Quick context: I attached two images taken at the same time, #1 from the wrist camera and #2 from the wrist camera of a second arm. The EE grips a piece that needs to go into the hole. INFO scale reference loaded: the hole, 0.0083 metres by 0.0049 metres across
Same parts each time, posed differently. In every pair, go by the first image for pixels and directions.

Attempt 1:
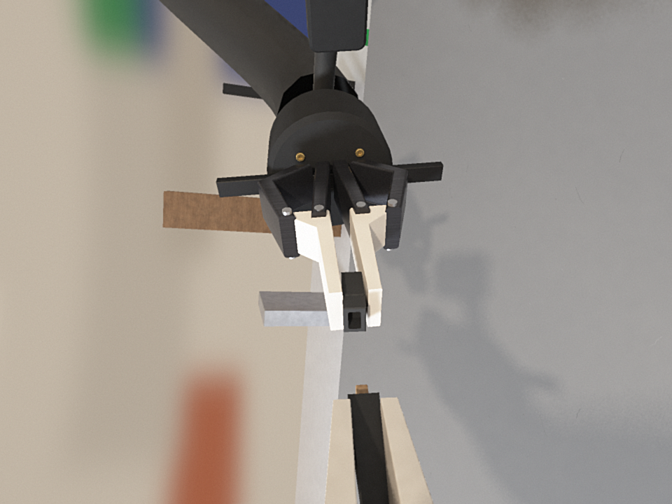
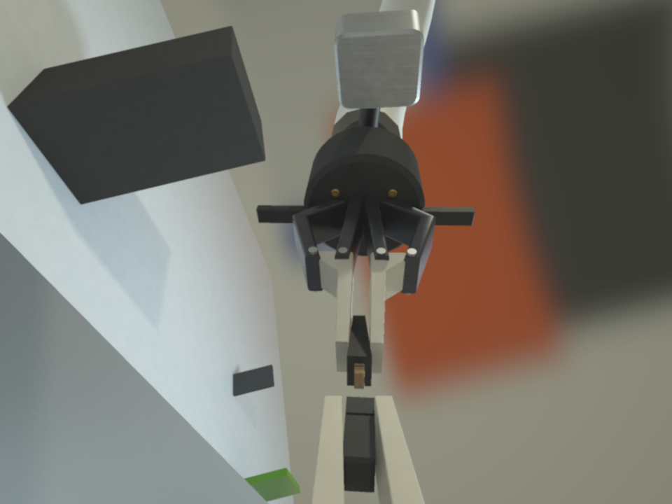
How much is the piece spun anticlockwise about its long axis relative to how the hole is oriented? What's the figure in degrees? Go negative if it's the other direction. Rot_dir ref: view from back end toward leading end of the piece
0
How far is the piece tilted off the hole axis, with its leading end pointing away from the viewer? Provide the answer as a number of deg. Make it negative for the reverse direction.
0
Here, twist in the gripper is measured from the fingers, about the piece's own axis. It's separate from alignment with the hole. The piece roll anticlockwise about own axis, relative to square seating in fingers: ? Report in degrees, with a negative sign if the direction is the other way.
0
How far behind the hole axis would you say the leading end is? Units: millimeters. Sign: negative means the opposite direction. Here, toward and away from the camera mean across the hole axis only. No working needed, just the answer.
8.4
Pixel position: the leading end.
(361, 391)

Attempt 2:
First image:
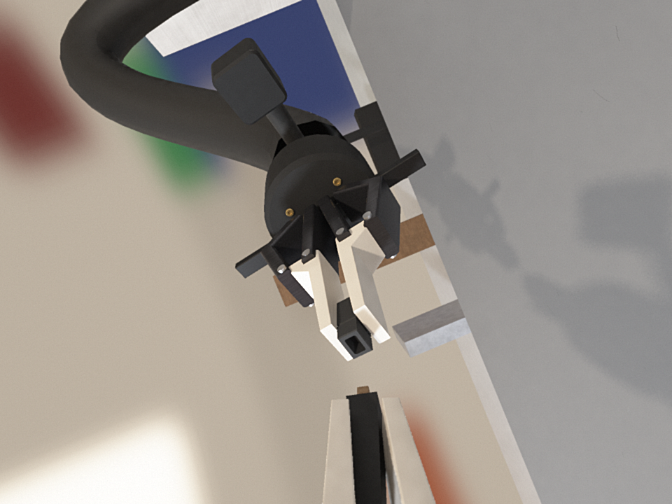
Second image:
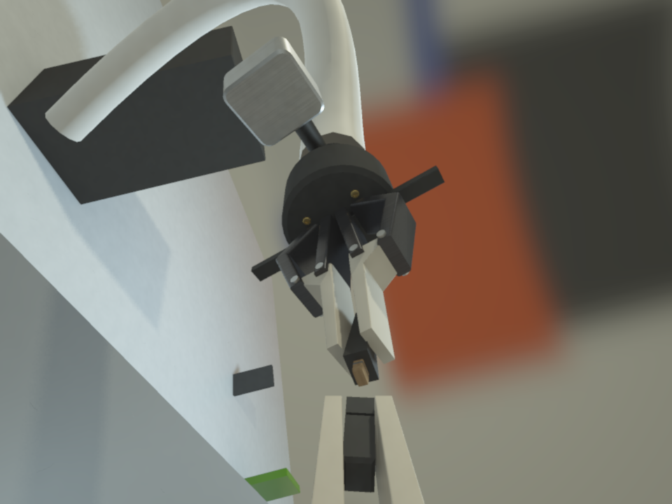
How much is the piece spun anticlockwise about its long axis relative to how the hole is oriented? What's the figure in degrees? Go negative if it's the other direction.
-20
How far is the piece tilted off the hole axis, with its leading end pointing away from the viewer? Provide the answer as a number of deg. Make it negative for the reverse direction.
-1
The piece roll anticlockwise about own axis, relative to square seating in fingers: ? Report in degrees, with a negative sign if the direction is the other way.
10
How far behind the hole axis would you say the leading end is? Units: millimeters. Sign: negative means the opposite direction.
2.9
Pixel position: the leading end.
(364, 393)

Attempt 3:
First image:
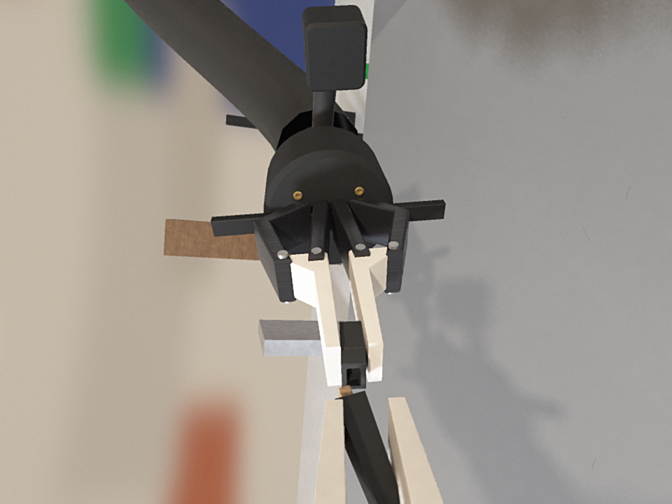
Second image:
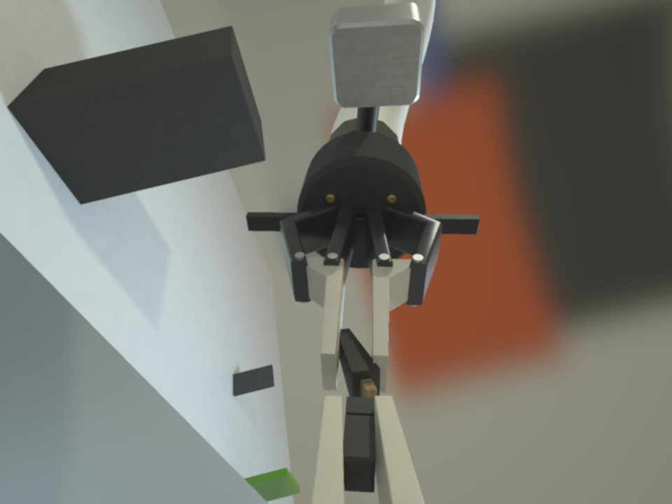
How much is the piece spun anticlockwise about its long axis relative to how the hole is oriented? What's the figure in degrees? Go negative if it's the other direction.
0
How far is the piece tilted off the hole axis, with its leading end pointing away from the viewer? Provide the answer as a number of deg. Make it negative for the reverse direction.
-5
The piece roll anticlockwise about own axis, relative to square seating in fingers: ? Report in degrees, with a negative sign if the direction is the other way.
-1
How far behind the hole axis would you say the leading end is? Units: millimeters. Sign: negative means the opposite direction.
0.4
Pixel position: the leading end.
(344, 393)

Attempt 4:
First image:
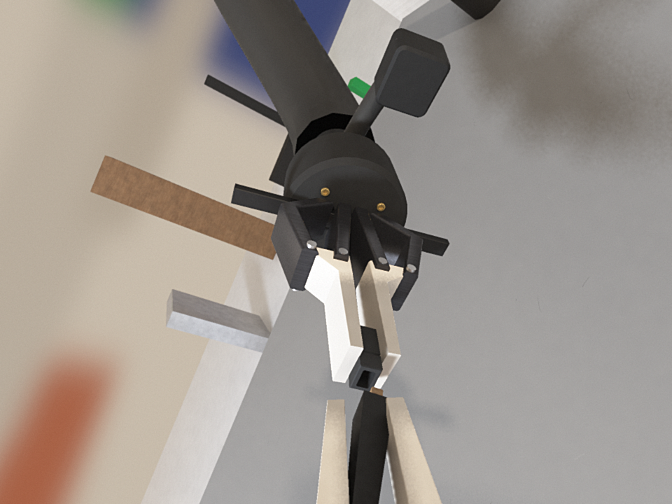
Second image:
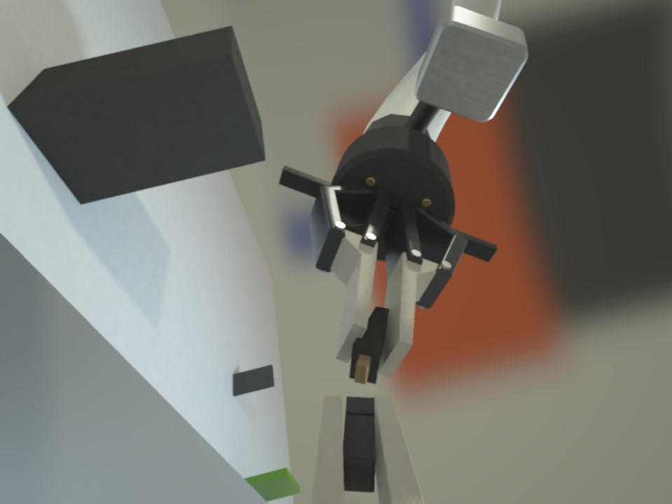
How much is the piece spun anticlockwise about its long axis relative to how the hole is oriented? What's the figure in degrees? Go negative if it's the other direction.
5
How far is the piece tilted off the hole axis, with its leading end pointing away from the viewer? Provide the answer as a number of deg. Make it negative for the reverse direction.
3
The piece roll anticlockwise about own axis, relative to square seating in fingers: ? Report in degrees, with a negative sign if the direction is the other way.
-16
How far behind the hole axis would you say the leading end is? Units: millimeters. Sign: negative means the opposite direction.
-4.6
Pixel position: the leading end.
(374, 395)

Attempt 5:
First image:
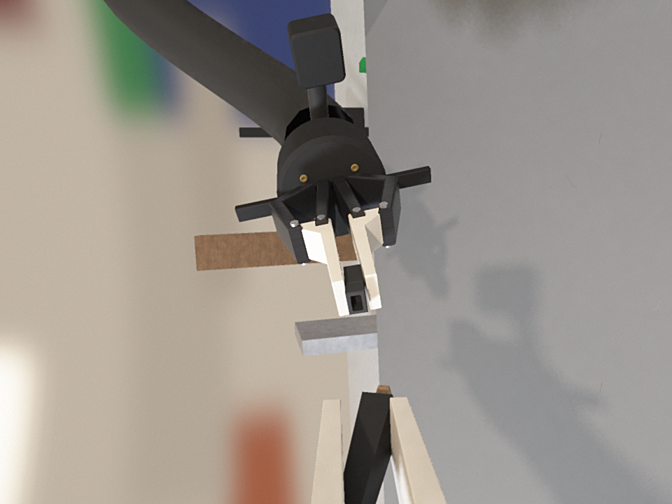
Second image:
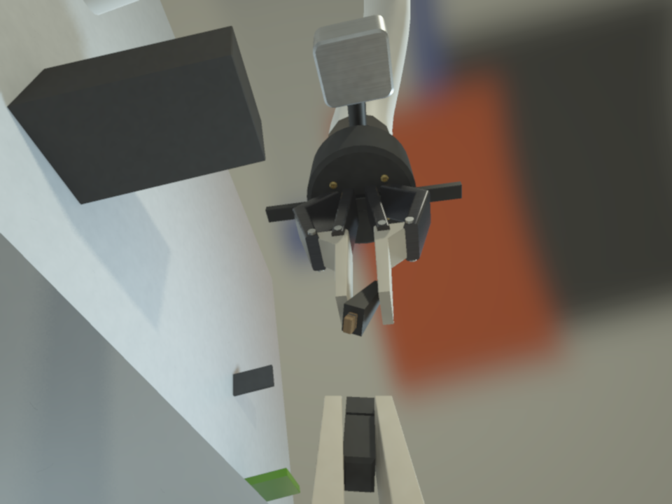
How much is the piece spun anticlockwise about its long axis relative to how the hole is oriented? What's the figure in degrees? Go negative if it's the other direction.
5
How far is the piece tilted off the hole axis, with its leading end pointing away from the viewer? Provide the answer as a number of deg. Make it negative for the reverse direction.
-2
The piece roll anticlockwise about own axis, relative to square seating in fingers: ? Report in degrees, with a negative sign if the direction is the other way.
14
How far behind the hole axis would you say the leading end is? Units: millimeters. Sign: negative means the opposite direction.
-0.2
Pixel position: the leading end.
(385, 392)

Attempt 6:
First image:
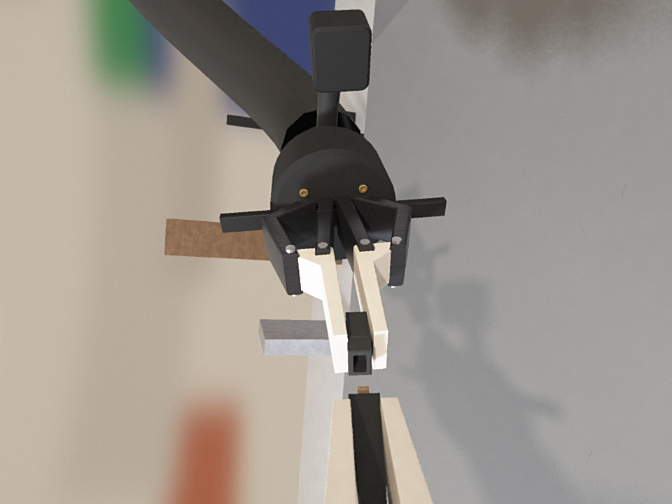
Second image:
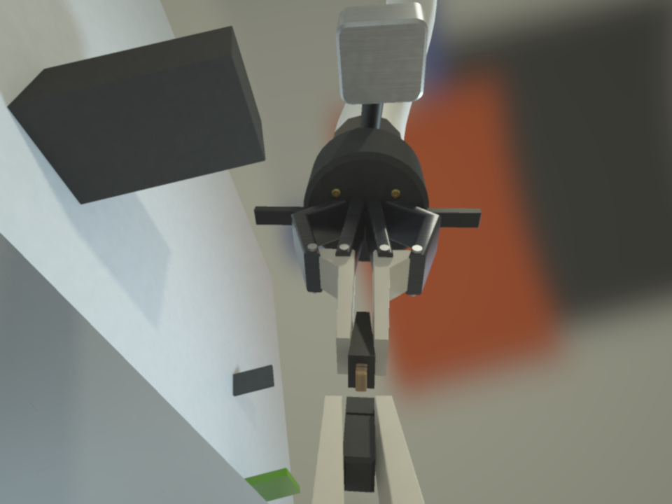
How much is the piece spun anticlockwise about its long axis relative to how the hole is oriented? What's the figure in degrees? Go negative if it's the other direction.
0
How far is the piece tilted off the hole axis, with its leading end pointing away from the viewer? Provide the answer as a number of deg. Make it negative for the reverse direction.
0
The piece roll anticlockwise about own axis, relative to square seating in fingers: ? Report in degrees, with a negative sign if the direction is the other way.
0
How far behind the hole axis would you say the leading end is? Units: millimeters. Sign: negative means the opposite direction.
0.0
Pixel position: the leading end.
(362, 393)
